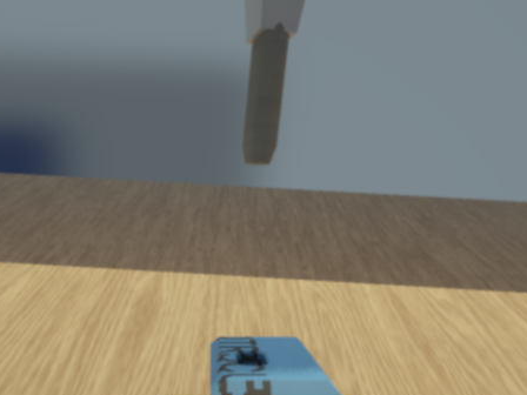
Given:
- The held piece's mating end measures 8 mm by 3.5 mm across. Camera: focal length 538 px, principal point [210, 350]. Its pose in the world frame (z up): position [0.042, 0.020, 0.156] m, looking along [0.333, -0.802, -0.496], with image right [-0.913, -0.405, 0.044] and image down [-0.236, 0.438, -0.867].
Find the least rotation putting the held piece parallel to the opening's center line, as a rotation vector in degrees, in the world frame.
[0, 5, 1]

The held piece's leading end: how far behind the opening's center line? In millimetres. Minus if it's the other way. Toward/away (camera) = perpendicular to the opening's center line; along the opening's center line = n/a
-4

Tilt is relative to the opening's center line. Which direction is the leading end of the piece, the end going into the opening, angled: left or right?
left

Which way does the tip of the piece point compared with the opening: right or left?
Left

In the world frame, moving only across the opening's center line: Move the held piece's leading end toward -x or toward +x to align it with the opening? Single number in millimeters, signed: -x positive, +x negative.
-1

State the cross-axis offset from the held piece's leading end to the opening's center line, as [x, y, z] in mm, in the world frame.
[1.3, -3.1, -1.0]

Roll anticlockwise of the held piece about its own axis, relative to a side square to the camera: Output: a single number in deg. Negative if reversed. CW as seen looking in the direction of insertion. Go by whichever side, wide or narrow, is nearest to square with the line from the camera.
14

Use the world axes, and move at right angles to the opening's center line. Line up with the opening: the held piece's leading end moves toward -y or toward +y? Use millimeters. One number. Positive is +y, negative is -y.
-3

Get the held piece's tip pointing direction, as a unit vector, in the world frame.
[-0.05, 0.23, -0.97]

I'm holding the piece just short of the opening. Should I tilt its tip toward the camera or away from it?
Toward the camera.

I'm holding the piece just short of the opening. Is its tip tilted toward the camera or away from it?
Away from the camera.

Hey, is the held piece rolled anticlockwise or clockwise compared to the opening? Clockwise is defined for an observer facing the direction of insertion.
anticlockwise

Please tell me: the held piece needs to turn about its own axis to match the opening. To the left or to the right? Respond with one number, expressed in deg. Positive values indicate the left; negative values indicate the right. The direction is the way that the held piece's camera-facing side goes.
10
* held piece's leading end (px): [257, 163]
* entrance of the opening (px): [251, 357]
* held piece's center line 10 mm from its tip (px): [265, 83]
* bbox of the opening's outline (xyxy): [236, 350, 267, 365]
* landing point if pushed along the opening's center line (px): [253, 363]
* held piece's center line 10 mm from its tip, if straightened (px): [258, 84]
